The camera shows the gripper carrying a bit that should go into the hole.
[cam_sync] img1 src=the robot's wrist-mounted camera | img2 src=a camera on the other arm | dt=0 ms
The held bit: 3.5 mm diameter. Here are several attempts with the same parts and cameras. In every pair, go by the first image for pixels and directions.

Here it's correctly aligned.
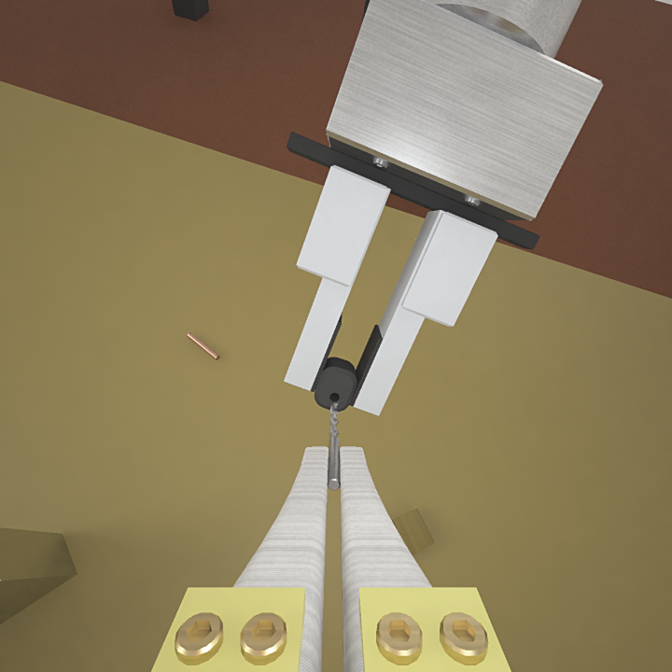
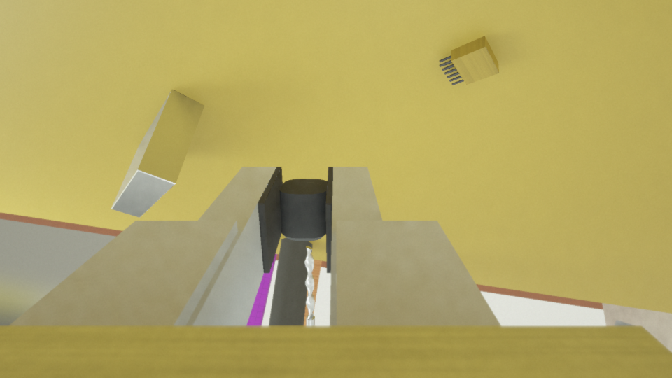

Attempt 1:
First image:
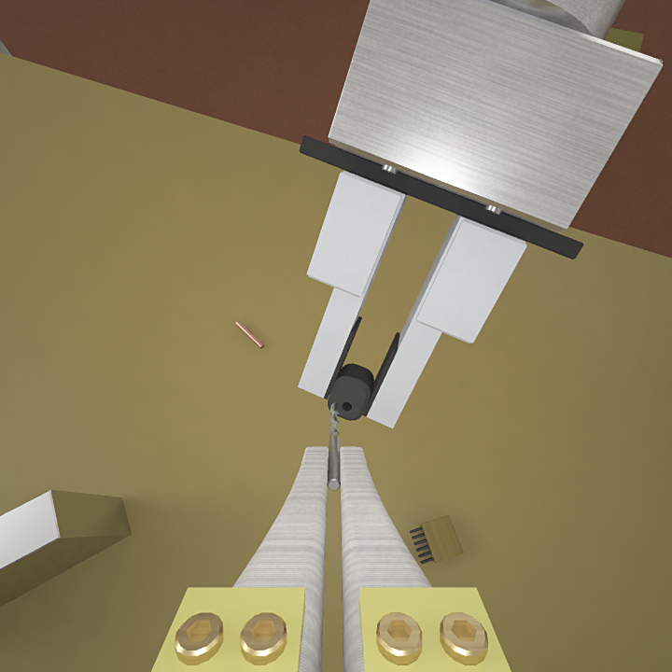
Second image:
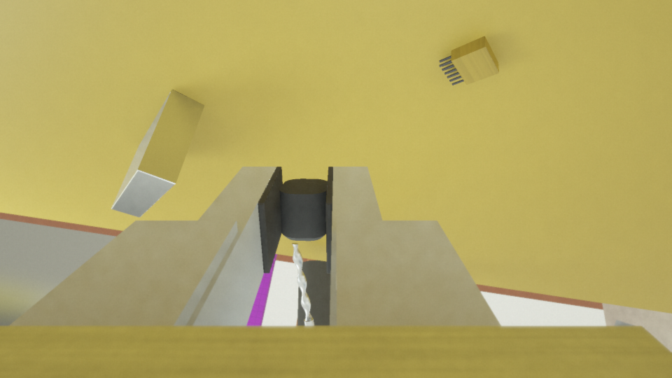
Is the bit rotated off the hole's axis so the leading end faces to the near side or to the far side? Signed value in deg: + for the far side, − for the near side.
7.1
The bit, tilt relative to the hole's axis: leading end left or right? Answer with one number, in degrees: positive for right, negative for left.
-9.1
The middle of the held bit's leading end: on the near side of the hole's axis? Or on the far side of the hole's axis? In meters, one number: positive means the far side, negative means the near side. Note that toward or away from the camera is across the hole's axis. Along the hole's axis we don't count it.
-0.0016

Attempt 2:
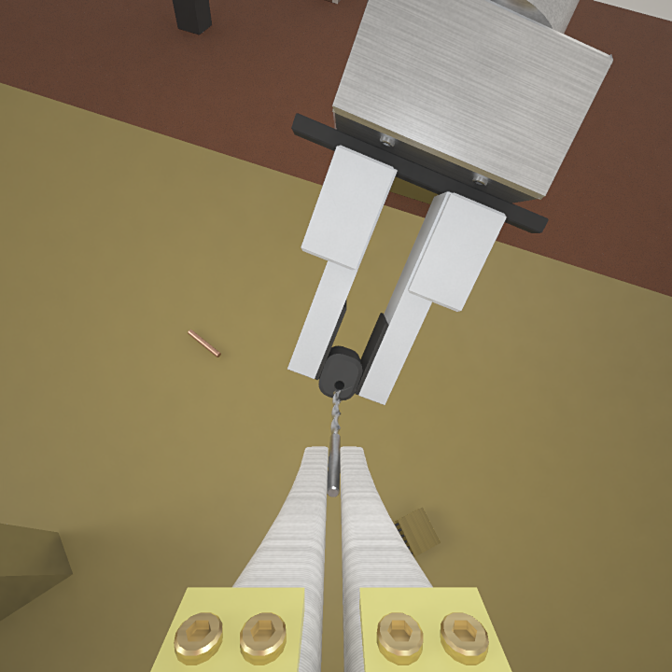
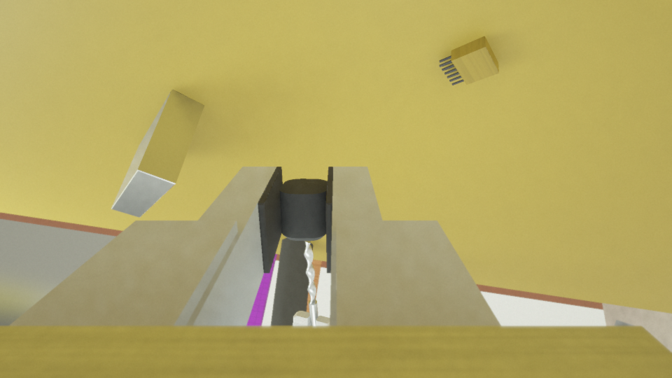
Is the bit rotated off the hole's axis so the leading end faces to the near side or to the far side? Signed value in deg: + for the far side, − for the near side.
-10.0
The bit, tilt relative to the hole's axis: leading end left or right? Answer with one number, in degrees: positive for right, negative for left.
1.6
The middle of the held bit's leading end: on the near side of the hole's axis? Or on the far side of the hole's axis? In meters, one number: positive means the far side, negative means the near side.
0.0006

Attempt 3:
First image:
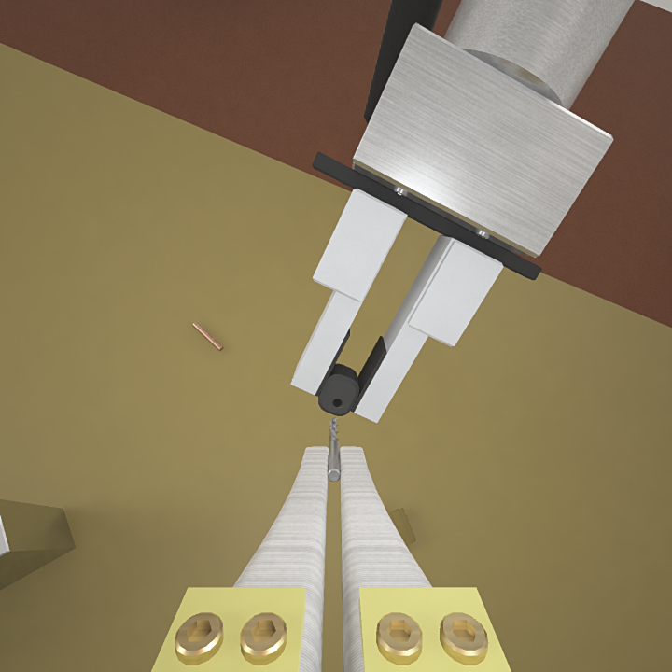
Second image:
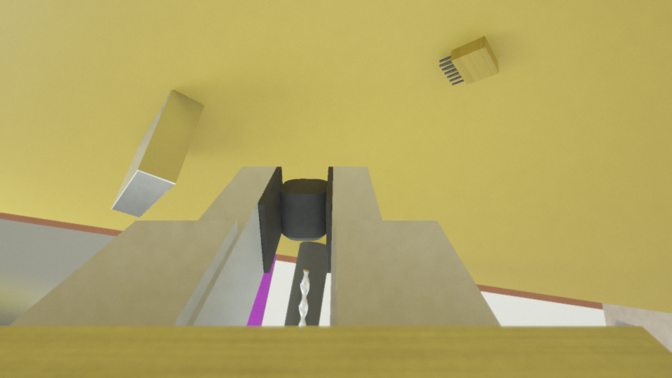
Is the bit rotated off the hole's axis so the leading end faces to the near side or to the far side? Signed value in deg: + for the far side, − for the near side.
11.0
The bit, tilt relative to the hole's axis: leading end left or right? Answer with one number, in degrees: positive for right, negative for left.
-0.3
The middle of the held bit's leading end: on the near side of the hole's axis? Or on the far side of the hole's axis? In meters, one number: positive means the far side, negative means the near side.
-0.0004

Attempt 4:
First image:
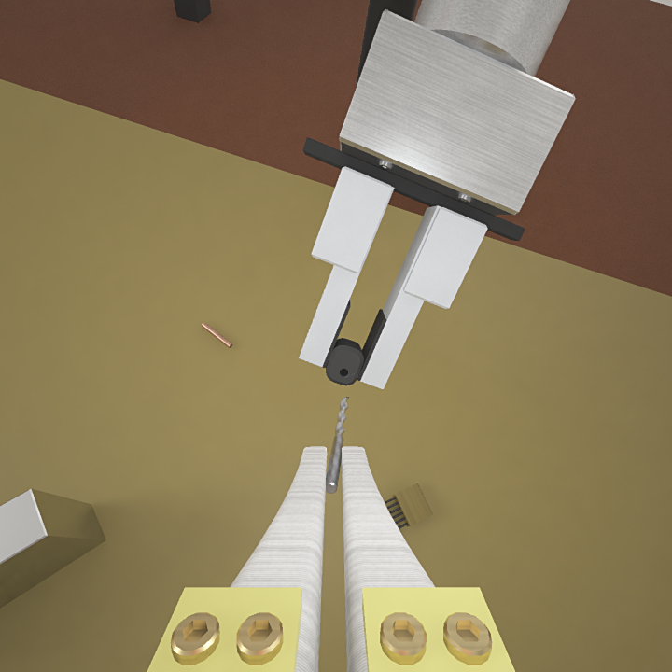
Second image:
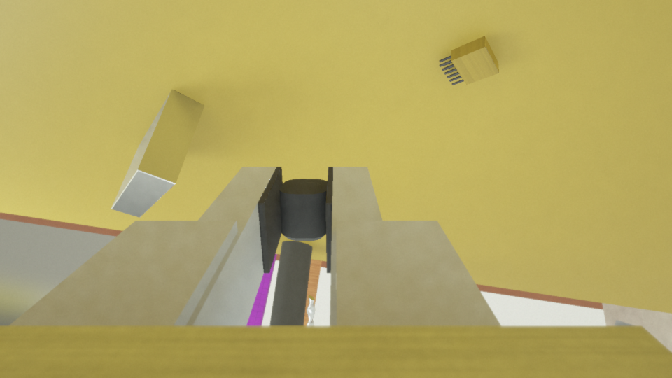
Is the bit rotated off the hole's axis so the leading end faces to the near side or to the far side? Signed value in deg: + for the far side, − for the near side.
-3.7
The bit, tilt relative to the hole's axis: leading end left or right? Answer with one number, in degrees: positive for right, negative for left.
5.7
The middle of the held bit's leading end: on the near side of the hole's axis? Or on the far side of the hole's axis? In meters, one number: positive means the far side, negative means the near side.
0.0012
